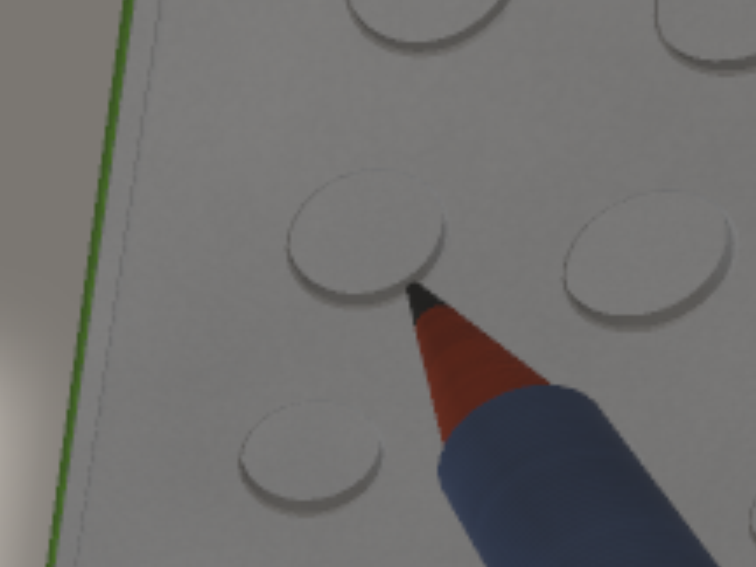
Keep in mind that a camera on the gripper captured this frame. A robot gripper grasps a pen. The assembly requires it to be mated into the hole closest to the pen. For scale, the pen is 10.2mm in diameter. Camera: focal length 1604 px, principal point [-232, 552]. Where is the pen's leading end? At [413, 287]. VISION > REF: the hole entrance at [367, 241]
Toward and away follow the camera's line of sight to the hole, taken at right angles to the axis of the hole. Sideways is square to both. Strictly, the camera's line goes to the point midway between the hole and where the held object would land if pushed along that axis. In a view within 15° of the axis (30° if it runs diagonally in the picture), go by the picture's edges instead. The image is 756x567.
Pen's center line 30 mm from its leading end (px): [577, 538]
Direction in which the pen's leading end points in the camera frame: [0.00, -0.62, 0.79]
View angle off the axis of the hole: 28 deg
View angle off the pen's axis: 35 deg
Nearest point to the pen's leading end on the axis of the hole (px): [392, 341]
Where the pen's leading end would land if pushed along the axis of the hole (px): [385, 190]

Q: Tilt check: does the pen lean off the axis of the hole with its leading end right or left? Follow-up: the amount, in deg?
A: Left, 9 deg

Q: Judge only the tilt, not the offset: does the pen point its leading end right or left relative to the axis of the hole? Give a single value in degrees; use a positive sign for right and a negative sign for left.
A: -9

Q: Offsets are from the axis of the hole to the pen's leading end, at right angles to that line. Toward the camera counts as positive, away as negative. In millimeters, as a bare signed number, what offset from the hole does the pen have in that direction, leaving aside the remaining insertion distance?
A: 3.9
